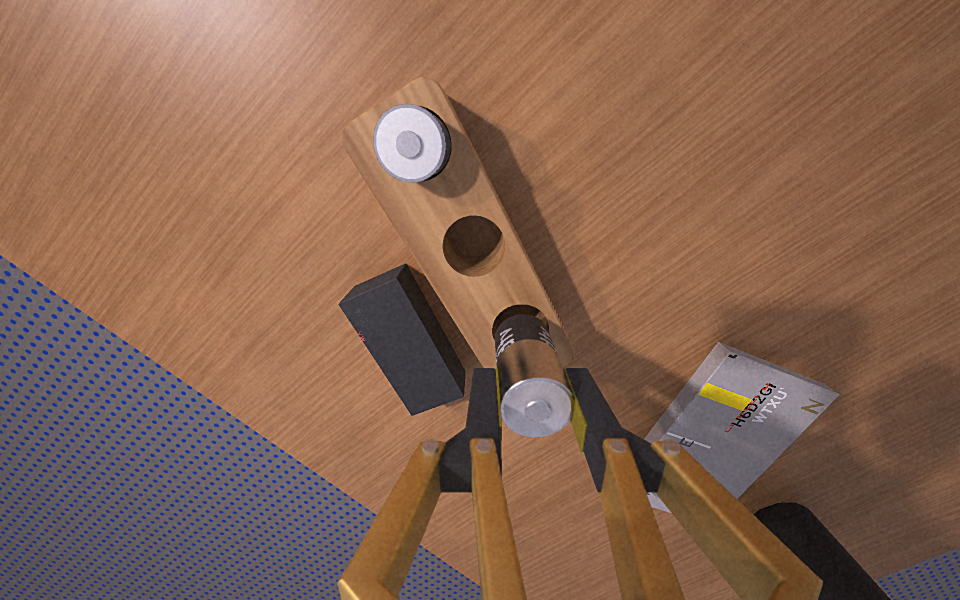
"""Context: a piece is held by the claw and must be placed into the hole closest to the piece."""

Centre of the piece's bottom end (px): (521, 338)
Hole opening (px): (520, 330)
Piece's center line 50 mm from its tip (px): (537, 409)
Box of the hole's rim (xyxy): [492, 304, 548, 354]
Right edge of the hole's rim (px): (548, 324)
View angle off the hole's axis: 29°
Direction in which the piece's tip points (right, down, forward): [0.00, -0.39, 0.92]
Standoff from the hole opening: 6.9 mm
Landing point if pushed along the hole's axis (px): (520, 331)
